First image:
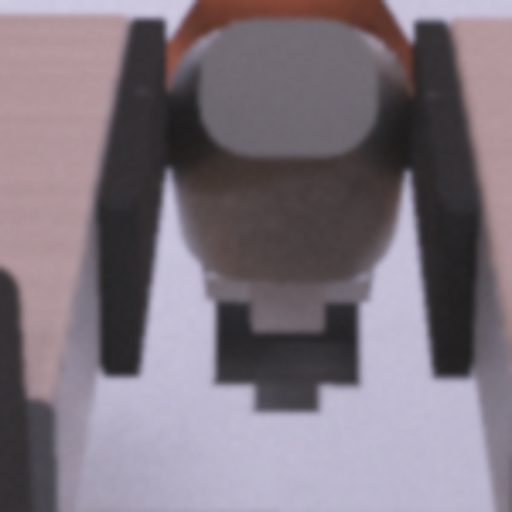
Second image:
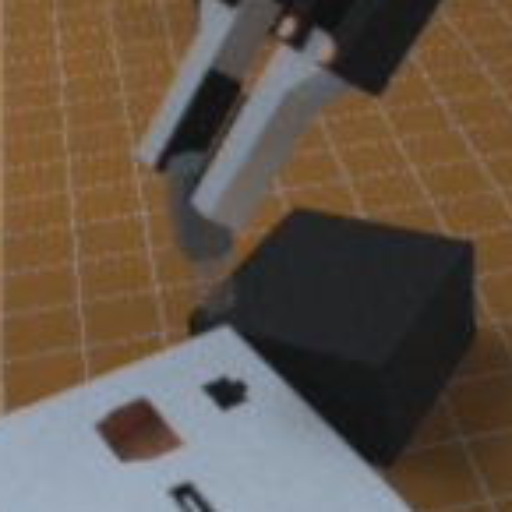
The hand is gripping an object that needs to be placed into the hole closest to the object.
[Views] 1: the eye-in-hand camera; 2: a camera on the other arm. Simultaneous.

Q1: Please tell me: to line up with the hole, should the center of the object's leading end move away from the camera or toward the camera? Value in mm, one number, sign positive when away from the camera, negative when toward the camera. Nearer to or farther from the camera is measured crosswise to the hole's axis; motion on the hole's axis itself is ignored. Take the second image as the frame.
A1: 0
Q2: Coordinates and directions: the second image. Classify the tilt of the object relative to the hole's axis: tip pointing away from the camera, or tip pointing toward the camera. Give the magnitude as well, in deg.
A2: 0°
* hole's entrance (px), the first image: (287, 343)
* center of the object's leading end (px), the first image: (288, 256)
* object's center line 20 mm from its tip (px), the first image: (288, 173)
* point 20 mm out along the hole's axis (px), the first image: (287, 282)
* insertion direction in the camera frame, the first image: [-0.01, 0.34, 0.94]
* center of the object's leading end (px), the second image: (211, 299)
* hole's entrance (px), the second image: (224, 393)
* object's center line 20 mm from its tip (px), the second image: (200, 227)
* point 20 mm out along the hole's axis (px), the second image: (214, 327)
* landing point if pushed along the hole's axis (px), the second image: (225, 393)
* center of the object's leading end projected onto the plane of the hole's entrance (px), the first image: (287, 345)
